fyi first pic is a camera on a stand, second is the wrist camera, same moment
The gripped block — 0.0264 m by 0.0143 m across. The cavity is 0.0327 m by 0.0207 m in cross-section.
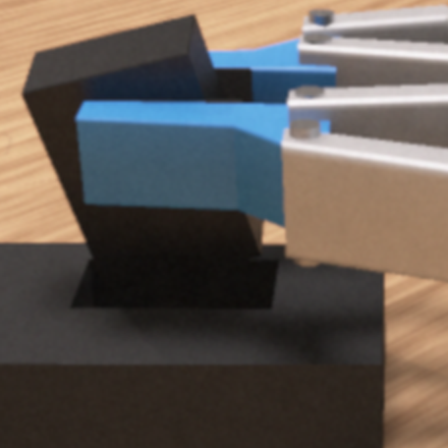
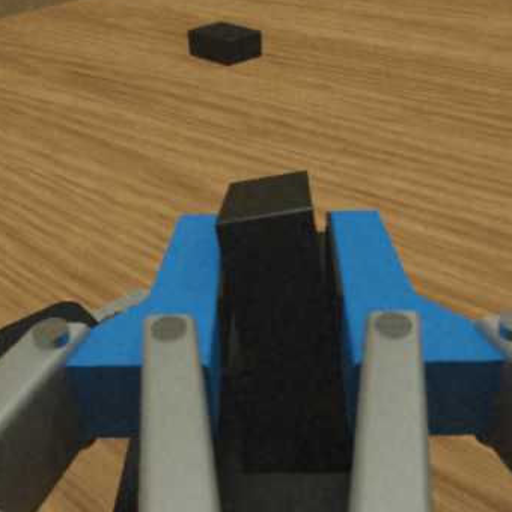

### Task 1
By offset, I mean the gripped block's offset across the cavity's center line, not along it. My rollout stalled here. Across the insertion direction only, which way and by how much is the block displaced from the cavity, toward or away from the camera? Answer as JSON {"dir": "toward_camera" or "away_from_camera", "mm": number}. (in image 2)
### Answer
{"dir": "toward_camera", "mm": 2.0}
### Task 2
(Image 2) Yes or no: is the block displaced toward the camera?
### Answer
Yes
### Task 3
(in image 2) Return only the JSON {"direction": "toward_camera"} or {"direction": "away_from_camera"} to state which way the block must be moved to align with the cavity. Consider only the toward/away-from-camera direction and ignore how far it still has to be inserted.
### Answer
{"direction": "away_from_camera"}
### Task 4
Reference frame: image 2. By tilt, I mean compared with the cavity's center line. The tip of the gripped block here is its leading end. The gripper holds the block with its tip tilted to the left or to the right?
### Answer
The tip is tilted to the right.
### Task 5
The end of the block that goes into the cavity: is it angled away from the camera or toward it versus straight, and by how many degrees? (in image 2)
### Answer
Toward the camera, 14°
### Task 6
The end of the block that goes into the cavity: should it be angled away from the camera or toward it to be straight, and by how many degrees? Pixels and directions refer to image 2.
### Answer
Away from the camera, 14°
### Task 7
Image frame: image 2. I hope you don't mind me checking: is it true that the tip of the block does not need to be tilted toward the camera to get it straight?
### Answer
Yes
